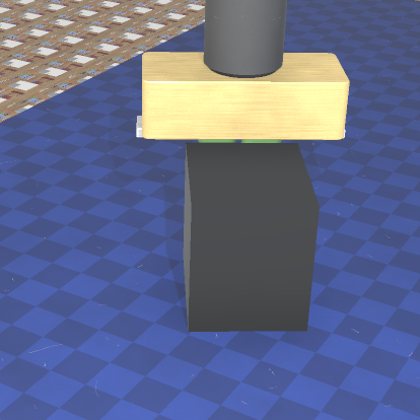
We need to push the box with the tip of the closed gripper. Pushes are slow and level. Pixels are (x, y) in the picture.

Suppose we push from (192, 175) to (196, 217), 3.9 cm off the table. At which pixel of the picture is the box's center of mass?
(244, 234)

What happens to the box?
It slides, and turns counterclockwise by about 5° (seen from above).
